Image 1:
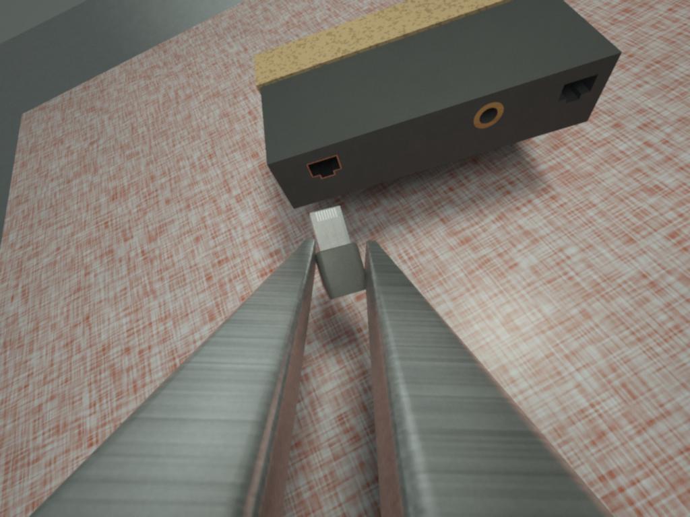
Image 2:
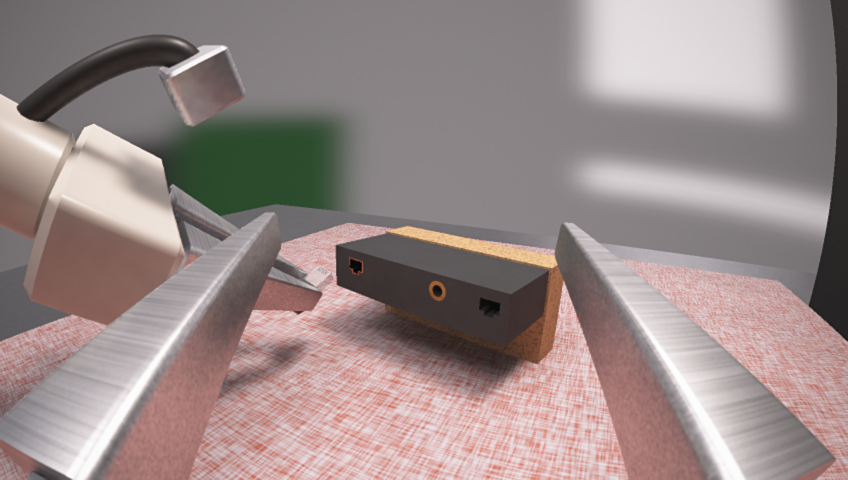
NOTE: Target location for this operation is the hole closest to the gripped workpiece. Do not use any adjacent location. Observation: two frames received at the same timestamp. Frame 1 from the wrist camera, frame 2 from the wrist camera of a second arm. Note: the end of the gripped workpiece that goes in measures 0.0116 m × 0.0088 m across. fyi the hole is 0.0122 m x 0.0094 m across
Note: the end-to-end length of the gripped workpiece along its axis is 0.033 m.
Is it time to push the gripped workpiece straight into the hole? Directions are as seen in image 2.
Not yet. Tilt the gripped workpiece's tail end 23.9° toward the top of the picture and 9.5° nearer to the camera, pivoting on its tip. Turn it 14.5° anticlockwise, as seen from its tail end. Move the gripped workpiece 0.0008 m toward the bottom of the picture and 0.0037 m nearer to the camera. Then slide it straight in.
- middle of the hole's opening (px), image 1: (324,166)
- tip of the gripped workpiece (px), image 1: (324,211)
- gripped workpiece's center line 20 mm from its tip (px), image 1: (338,261)
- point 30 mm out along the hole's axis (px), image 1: (336,224)
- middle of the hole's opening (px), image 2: (355,265)
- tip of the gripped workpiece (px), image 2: (326,272)
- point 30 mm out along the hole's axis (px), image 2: (319,275)
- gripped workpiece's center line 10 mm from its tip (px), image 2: (315,282)
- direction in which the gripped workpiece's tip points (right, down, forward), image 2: [0.56, -0.57, 0.60]
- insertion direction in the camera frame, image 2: [0.62, -0.17, 0.76]
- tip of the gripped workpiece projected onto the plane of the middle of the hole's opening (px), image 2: (352,264)
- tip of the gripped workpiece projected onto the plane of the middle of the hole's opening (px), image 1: (316,170)

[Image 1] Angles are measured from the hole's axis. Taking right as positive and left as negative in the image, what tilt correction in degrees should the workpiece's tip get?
4.7°

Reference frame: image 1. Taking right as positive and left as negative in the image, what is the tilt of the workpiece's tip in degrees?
-4.7°

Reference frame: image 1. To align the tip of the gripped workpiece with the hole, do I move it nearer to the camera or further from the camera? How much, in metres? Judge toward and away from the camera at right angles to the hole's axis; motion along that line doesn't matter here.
0.0012 m nearer
